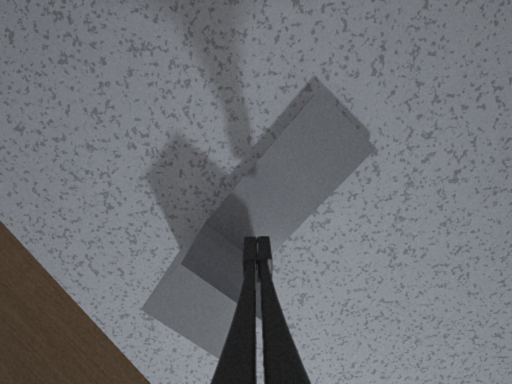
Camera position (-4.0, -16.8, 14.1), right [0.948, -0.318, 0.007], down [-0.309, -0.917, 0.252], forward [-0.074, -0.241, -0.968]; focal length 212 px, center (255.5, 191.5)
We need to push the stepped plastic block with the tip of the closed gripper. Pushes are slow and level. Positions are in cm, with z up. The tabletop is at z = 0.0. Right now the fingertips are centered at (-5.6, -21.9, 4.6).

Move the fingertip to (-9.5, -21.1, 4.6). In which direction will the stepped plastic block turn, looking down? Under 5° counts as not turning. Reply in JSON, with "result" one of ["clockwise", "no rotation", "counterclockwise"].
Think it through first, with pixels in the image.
The push goes from (257, 247) to (177, 255).
In the image, it goes mostly left.
The center of mass is at (240, 244). Projected to the push's height, it's at (236, 269).
The push's line passes above the center of mass.
Pushing left, above the center of mass, turns it counterclockwise.
Answer: {"result": "counterclockwise"}

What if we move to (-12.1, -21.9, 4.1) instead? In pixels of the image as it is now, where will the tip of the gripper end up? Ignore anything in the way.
(142, 278)
